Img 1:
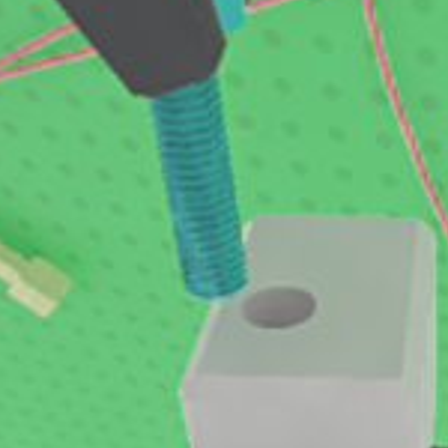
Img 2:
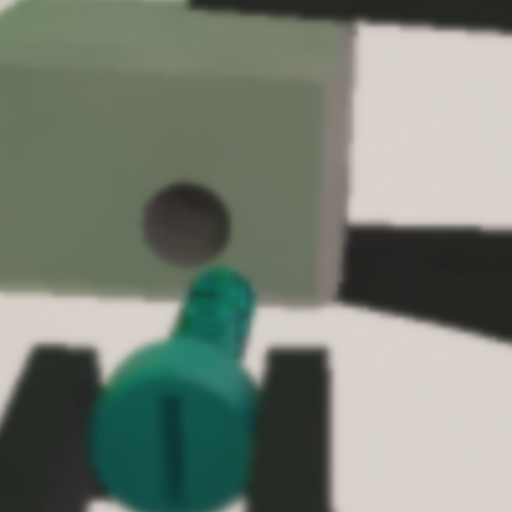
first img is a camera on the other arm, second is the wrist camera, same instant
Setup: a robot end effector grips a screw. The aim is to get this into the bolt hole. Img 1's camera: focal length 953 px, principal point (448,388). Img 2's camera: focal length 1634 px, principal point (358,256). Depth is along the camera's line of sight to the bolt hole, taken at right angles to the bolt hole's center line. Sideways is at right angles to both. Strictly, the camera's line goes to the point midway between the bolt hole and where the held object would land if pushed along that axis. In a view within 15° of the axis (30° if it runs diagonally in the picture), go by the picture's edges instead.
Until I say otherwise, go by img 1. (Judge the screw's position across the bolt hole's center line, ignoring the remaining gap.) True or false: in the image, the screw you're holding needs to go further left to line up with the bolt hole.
False
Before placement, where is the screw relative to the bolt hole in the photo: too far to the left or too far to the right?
It's too far to the left.
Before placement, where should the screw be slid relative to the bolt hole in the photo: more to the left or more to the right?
It should be slid more to the right.
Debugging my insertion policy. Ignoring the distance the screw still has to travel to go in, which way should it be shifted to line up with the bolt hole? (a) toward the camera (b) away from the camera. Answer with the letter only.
b
